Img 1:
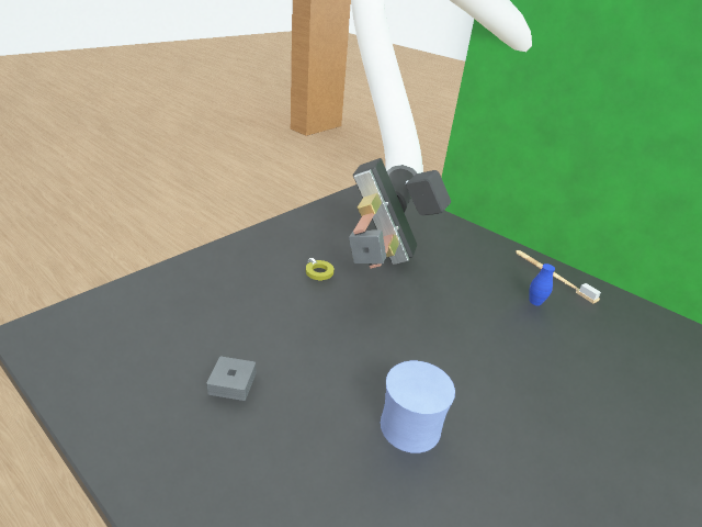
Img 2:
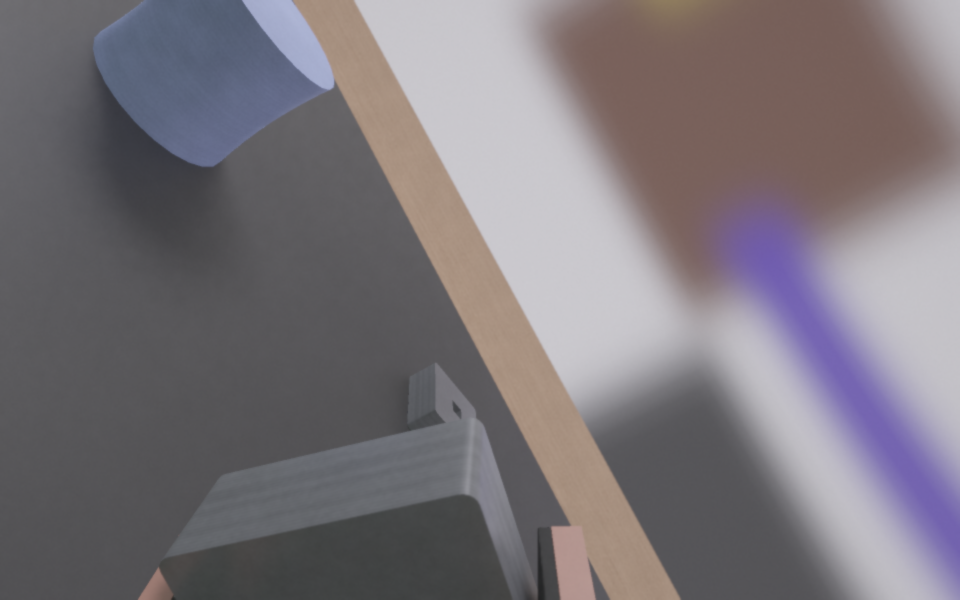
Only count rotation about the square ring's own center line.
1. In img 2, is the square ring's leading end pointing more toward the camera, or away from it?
away
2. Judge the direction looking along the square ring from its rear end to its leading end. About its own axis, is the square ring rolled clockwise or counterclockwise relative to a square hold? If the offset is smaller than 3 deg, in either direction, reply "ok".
counterclockwise
